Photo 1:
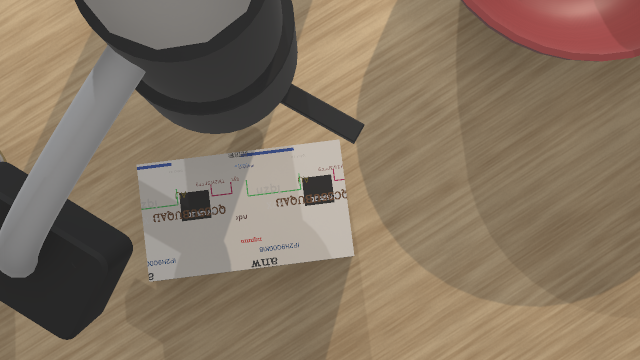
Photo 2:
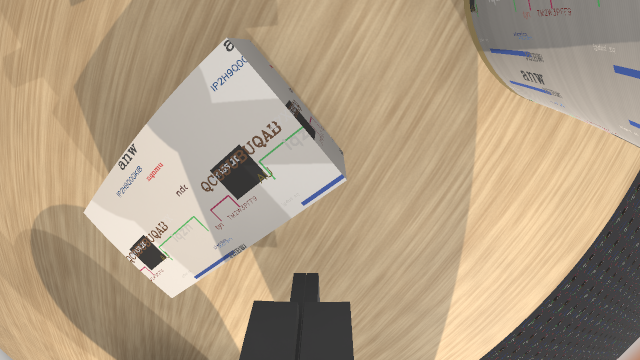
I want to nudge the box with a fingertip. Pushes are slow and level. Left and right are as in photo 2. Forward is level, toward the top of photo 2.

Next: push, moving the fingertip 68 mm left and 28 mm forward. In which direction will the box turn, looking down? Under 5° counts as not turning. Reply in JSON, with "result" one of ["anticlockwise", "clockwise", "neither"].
{"result": "clockwise"}
